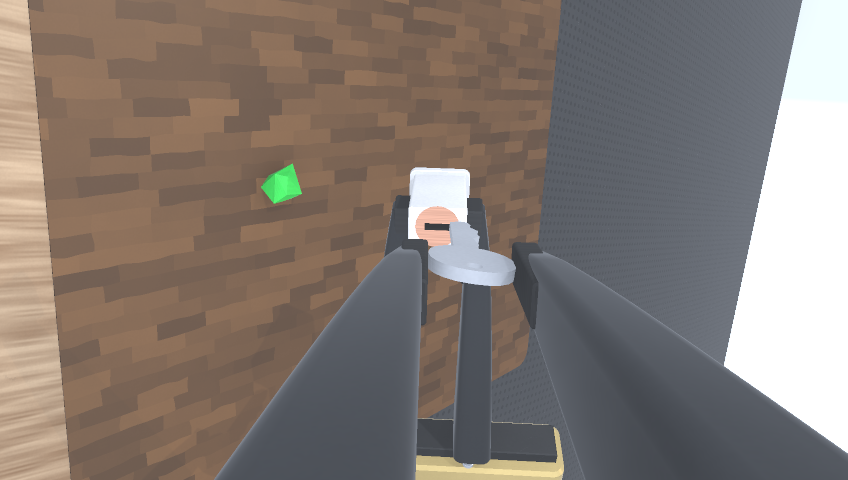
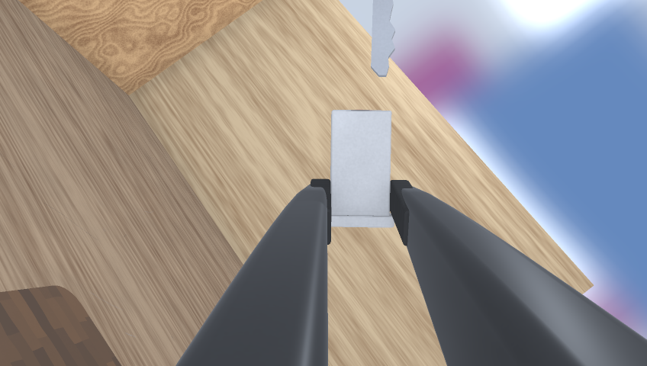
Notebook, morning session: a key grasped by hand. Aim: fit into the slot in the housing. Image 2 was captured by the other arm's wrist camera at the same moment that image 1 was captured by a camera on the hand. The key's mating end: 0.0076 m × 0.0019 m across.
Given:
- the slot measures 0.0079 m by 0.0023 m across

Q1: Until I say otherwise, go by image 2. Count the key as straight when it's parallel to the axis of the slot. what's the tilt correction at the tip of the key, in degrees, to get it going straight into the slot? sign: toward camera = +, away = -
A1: -10.3°

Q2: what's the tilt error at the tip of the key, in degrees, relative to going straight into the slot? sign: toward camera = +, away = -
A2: +10.3°

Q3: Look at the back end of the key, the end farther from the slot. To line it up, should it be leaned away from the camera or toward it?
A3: Toward it

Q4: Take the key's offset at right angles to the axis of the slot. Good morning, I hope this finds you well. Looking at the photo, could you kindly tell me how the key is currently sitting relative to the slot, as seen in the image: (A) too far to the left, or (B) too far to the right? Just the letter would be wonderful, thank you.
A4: B

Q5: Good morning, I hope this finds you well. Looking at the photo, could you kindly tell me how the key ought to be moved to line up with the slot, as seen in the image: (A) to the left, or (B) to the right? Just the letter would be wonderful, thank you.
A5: A

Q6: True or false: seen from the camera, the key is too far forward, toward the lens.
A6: False
